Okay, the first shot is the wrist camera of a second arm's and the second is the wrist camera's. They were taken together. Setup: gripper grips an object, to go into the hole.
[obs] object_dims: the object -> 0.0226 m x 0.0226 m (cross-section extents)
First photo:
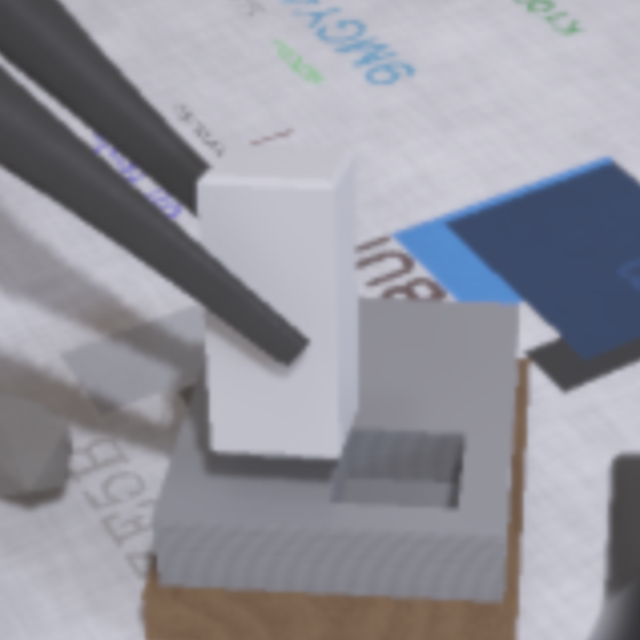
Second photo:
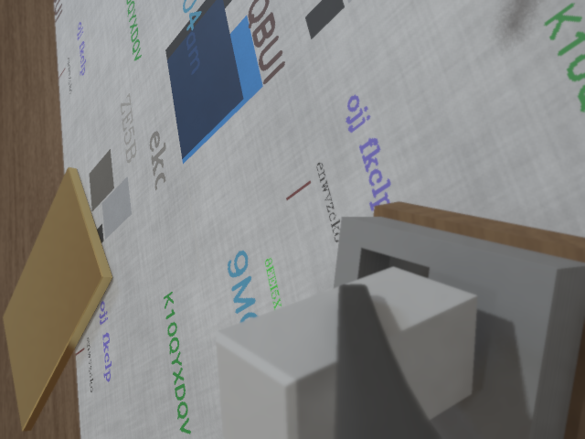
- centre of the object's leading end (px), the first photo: (287, 432)
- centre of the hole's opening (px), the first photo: (399, 467)
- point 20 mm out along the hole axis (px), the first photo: (398, 376)
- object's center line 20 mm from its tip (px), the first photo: (284, 329)
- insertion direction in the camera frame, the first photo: [-0.02, 0.79, 0.62]
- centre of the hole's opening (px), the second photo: (387, 301)
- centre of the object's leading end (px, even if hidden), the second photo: (434, 326)
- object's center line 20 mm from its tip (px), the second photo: (371, 356)
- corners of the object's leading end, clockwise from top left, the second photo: (400, 271), (475, 297), (470, 384), (399, 350)
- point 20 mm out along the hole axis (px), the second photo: (330, 308)
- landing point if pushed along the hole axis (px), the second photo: (453, 322)
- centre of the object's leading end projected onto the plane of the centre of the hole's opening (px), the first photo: (289, 463)

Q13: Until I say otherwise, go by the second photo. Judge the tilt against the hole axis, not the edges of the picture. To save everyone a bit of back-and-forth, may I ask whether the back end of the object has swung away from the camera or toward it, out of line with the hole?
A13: Away

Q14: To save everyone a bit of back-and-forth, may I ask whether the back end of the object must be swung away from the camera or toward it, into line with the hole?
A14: Toward

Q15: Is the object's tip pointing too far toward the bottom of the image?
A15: No

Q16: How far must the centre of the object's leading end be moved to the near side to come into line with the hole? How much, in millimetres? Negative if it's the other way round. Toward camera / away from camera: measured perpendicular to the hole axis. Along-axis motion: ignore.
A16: -19

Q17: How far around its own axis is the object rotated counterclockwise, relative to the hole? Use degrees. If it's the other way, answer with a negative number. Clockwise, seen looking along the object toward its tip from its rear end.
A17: -2

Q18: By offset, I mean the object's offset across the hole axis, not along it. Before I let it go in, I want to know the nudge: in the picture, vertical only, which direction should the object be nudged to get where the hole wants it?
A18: Up

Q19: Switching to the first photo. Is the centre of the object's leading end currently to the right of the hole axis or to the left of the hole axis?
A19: left

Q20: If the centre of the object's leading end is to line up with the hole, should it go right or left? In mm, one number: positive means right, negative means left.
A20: 20
